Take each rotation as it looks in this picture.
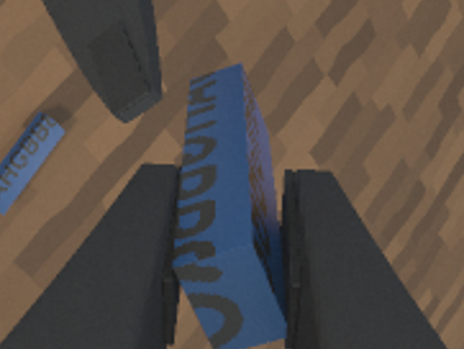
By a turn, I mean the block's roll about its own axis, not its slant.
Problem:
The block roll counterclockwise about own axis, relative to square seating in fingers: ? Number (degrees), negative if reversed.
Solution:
21

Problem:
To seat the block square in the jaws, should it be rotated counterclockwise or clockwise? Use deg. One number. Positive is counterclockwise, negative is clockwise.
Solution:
-21
